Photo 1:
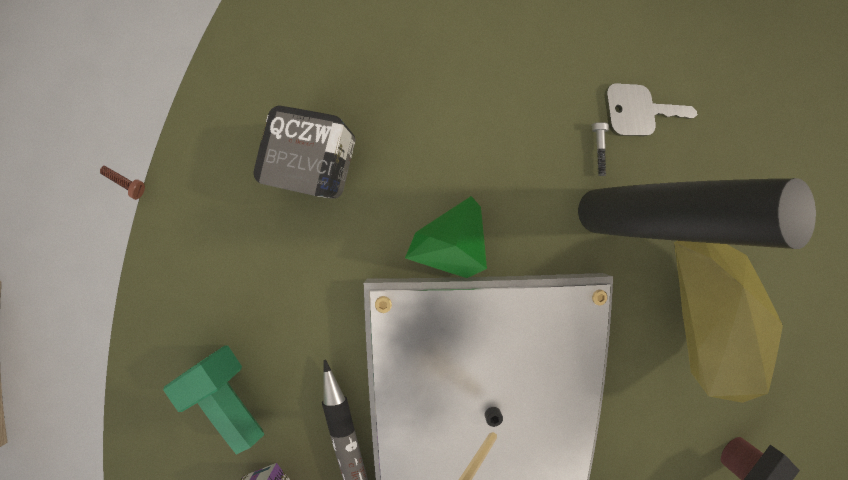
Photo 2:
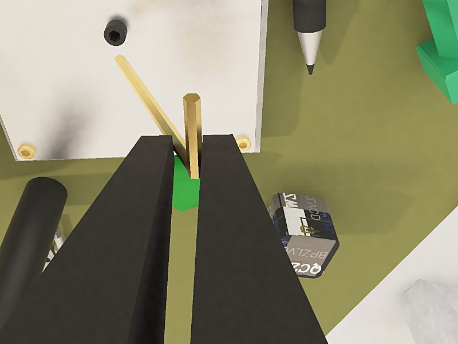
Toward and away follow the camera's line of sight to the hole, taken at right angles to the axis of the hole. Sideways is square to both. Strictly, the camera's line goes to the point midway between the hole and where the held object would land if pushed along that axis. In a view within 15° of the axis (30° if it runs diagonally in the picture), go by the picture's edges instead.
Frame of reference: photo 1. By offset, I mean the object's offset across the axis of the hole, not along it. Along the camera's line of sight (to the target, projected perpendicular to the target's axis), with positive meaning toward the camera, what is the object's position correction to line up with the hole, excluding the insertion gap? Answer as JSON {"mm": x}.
{"mm": -2}

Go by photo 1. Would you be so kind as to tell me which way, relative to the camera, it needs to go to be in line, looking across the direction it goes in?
Away from the camera

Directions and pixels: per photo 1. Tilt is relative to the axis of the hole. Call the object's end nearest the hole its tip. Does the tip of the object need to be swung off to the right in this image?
No.

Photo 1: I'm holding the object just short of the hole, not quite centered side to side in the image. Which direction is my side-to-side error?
Leftward.

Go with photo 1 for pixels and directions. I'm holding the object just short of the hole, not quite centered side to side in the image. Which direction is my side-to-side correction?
Rightward.

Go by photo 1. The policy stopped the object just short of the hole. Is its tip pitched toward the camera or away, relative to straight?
Its tip is pitched away from the camera.
